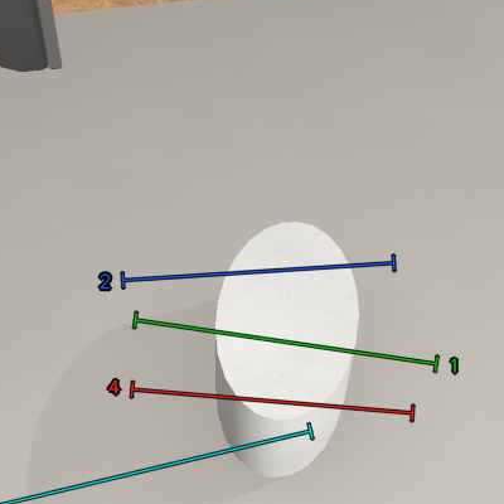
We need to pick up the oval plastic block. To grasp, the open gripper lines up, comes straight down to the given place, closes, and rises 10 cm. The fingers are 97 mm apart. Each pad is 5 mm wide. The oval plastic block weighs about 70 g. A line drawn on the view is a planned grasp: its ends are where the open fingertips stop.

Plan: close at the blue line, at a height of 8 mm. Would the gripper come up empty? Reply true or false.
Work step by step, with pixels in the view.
Open fingertips: [122, 280] and [394, 263]
Way in: clear.
The fingers overlap it by 21 mm from their tips.
They meet a corner or a slope.
That's too steep for friction to hold.
Answer: true
